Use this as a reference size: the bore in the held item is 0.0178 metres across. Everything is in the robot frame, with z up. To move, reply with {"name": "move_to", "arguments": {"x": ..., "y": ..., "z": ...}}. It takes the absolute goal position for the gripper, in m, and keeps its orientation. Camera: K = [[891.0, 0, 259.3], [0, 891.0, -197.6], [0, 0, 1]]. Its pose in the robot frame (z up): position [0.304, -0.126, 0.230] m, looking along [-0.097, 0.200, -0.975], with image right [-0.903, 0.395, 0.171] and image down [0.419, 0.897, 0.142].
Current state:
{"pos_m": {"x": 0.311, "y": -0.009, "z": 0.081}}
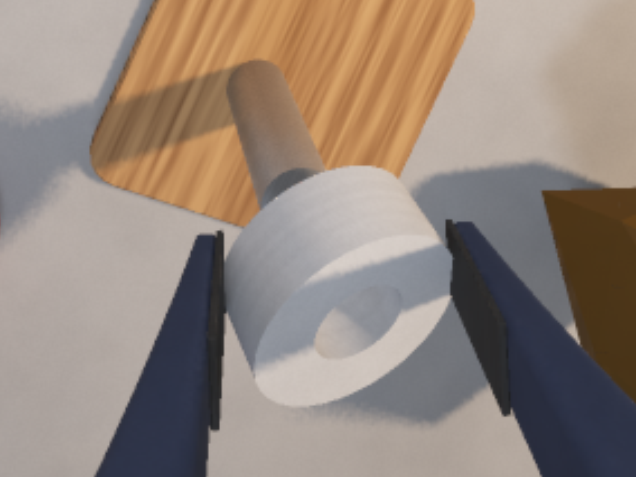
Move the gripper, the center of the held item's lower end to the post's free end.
{"name": "move_to", "arguments": {"x": 0.312, "y": -0.007, "z": 0.064}}
